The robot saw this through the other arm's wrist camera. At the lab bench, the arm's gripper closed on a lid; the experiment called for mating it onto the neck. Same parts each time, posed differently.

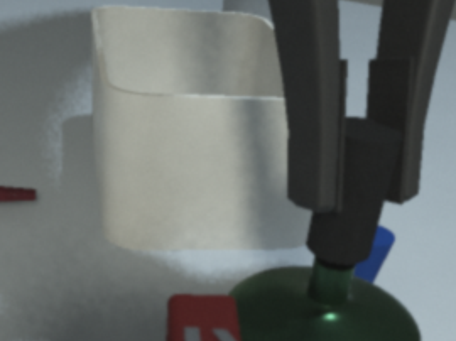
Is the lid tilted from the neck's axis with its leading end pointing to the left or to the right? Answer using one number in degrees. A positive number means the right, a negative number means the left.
0
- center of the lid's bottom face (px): (337, 248)
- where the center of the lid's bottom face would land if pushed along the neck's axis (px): (335, 260)

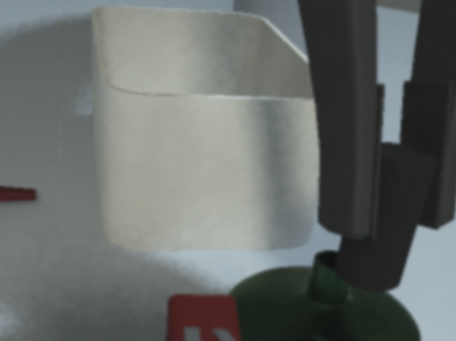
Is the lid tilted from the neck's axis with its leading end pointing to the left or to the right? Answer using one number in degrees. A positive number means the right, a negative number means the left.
0
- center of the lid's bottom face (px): (366, 276)
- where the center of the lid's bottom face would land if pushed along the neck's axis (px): (365, 279)

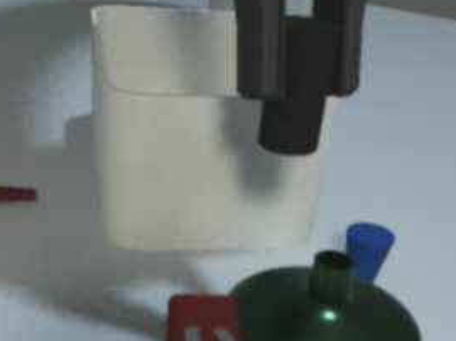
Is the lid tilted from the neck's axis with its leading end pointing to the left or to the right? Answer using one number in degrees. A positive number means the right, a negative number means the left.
1
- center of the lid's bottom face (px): (287, 145)
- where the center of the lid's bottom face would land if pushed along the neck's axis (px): (276, 209)

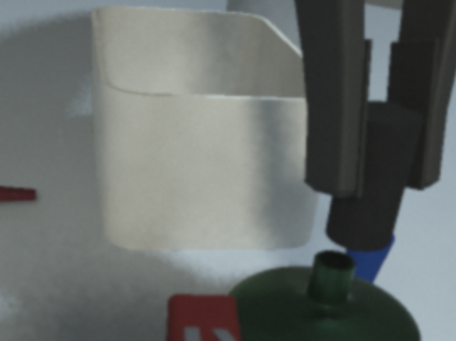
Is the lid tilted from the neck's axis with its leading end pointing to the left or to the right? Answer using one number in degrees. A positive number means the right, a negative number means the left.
1
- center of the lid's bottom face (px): (357, 236)
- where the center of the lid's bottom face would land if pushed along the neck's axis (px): (350, 263)
